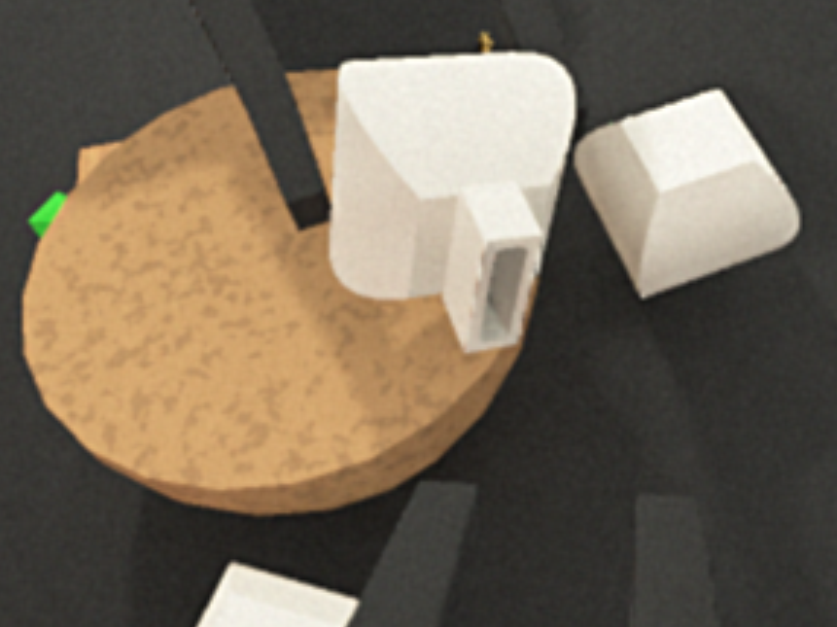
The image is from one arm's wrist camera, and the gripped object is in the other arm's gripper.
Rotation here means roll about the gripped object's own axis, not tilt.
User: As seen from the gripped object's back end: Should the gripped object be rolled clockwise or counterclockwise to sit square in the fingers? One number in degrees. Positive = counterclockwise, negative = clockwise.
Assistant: -17
